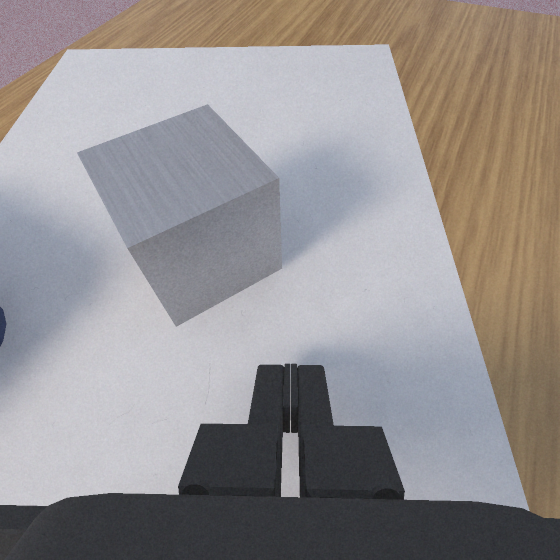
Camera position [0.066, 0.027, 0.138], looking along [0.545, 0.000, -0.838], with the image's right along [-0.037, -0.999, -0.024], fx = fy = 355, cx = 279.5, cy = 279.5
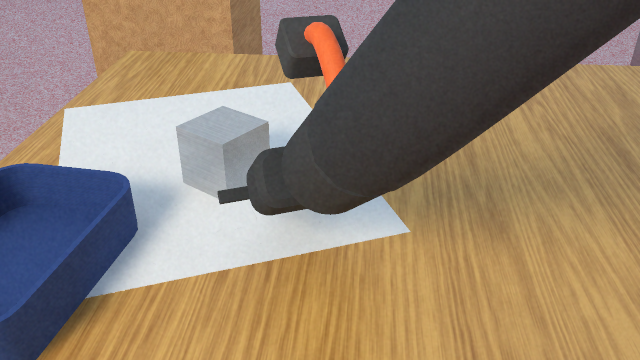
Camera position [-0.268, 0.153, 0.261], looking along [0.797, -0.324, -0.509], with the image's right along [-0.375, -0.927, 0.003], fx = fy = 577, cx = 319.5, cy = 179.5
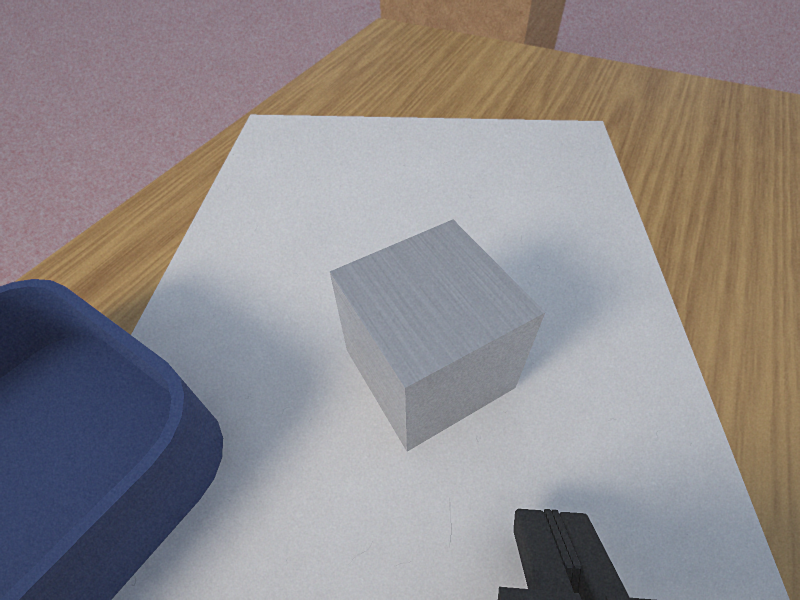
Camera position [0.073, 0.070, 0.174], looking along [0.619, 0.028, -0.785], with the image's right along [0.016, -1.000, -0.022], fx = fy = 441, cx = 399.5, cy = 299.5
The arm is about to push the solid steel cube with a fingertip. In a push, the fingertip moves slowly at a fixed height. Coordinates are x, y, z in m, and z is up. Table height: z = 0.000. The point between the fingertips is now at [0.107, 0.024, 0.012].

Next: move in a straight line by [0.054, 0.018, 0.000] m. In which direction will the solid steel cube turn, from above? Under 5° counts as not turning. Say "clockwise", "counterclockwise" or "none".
counterclockwise
